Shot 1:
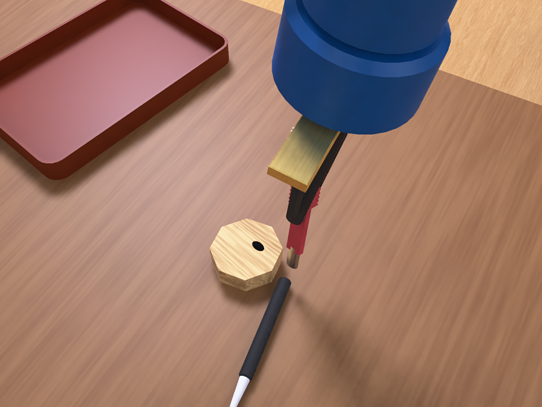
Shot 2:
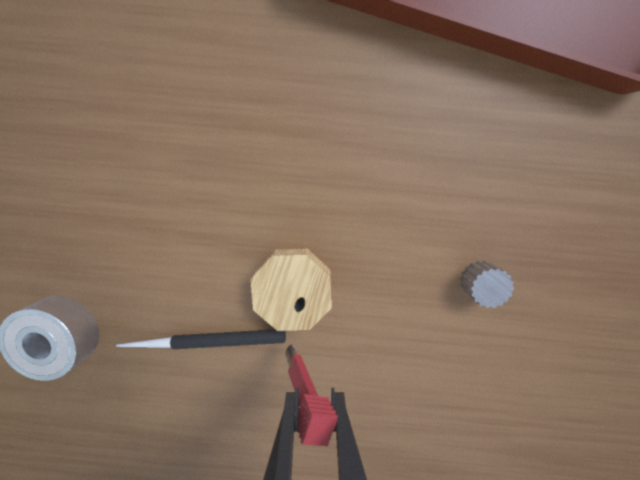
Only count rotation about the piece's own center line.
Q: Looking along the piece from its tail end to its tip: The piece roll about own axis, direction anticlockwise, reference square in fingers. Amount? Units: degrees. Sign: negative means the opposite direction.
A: -19
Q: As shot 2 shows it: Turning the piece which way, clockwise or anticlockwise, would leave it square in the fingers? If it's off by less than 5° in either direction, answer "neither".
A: anticlockwise
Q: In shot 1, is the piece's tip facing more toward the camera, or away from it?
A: away
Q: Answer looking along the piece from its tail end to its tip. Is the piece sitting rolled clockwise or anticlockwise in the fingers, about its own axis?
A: clockwise
